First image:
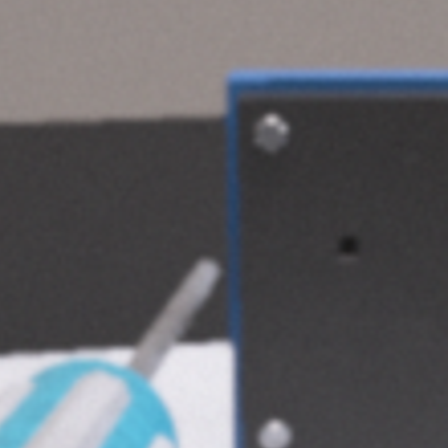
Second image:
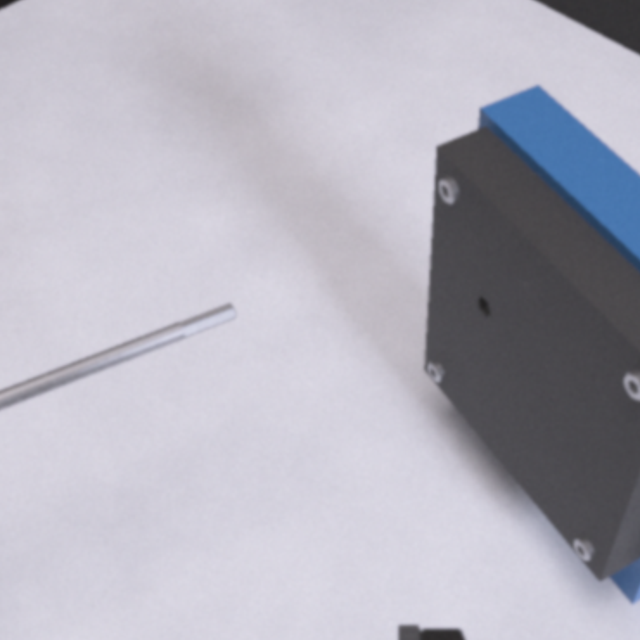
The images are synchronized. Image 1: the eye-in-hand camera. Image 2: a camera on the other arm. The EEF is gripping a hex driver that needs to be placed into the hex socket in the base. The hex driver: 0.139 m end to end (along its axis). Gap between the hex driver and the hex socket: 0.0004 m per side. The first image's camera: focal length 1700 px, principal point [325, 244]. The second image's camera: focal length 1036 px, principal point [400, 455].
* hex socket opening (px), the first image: [348, 248]
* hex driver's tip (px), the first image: [207, 271]
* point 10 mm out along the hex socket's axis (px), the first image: [348, 260]
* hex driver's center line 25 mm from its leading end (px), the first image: [183, 307]
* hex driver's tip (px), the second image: [233, 310]
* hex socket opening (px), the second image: [483, 306]
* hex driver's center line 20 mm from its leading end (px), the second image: [127, 351]
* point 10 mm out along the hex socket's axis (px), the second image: [438, 327]
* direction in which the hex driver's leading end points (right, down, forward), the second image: [0.86, -0.40, 0.32]
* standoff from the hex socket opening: 41.2 mm
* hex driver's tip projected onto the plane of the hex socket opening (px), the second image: [427, 226]
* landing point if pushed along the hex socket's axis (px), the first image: [229, 220]
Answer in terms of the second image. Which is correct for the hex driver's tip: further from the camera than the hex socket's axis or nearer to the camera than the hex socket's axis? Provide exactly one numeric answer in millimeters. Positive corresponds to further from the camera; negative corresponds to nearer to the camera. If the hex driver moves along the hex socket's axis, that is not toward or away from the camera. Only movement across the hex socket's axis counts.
+8.4
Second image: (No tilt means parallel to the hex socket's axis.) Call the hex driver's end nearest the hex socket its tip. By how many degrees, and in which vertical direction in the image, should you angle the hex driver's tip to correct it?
2° up
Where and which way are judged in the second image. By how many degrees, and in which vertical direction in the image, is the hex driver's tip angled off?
2° down
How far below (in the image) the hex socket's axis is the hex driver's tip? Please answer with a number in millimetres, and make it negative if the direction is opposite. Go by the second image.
-17.8
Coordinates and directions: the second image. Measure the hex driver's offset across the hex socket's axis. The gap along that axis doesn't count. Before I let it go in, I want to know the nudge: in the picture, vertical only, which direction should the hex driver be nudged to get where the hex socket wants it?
Down
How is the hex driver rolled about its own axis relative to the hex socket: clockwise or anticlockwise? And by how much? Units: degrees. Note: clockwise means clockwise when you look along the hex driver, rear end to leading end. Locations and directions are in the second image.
Can't tell exactly from this view: probably between 6 degrees clockwise and 39 degrees anticlockwise. I'd look again from closer, or from another side.
